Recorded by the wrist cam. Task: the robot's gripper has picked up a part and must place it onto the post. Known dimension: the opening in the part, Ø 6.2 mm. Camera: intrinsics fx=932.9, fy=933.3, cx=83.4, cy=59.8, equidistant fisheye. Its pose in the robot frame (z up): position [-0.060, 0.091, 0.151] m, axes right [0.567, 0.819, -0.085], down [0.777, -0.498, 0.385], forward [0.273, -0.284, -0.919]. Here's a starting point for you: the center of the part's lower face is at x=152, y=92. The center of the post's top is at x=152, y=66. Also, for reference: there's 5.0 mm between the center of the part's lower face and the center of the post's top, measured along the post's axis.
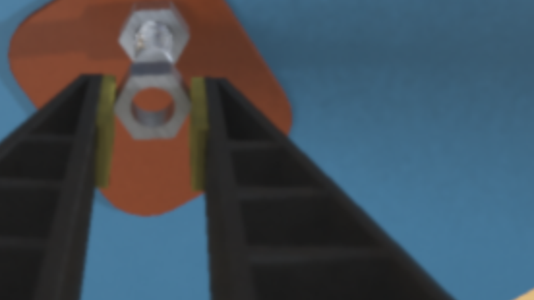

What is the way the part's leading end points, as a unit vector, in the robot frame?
[-0.02, -0.02, -1.00]
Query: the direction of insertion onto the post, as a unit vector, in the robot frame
[0.00, 0.00, -1.00]
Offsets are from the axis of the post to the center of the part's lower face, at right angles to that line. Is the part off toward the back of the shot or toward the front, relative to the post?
Toward the back
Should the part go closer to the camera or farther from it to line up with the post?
Closer
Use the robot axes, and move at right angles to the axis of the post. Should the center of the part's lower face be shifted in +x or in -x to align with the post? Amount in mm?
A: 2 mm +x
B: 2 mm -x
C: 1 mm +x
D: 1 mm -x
B
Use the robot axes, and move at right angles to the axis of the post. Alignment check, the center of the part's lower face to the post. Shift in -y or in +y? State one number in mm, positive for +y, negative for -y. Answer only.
+1
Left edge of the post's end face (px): x=133, y=65
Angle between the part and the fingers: 3.0°
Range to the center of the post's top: 13.6 cm
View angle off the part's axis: 24.8°
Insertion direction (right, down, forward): [0.09, -0.38, 0.92]
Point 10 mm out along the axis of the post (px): x=151, y=94
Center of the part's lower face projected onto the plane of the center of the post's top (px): x=153, y=77
